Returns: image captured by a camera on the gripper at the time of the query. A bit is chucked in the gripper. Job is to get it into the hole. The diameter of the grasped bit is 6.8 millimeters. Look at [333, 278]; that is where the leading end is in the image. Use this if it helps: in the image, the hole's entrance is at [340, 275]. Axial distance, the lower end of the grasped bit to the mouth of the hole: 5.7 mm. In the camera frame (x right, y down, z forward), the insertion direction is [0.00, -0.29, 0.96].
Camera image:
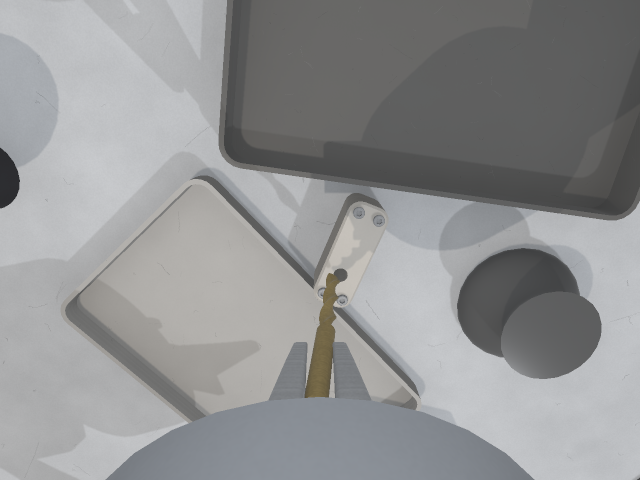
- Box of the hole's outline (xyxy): [333, 268, 347, 281]
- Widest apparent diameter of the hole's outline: 14 px
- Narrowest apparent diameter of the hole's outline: 13 px
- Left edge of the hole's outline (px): [333, 275]
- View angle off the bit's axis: 24°
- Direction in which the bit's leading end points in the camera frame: [0.09, -0.29, 0.95]
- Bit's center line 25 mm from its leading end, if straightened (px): [335, 302]
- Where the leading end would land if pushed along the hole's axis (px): [333, 273]
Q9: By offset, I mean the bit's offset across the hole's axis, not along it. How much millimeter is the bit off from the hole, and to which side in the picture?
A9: 3.5 mm to the left
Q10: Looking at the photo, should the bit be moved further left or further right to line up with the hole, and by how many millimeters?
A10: Further right, 3.5 mm
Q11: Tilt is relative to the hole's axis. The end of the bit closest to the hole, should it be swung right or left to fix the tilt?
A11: It should be swung left.
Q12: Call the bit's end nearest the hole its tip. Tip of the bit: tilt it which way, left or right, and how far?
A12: 5° to the left
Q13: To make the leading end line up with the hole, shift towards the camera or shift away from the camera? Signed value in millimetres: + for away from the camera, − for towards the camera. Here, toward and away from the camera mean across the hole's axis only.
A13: 1.3
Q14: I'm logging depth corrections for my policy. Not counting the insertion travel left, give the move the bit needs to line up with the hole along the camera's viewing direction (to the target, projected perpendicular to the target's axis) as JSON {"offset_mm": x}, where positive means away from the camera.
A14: {"offset_mm": 1.3}
